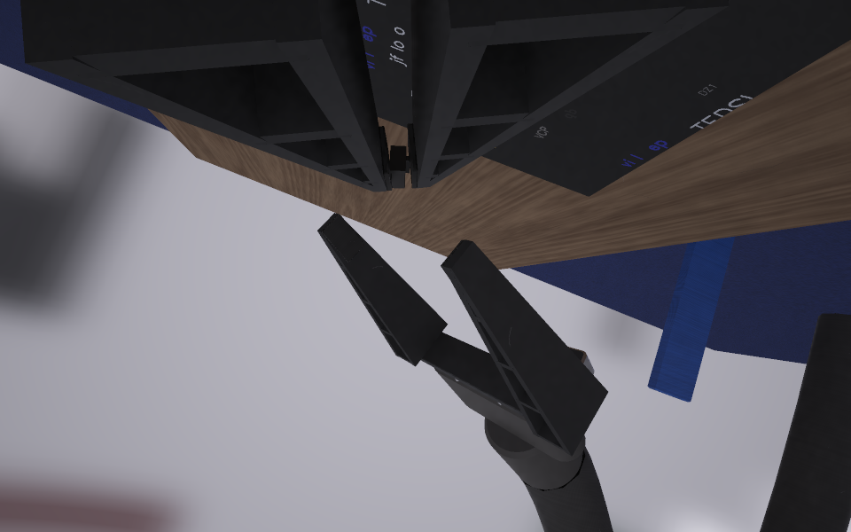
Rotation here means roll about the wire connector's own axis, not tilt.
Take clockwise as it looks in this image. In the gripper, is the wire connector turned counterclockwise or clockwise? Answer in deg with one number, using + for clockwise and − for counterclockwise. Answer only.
7
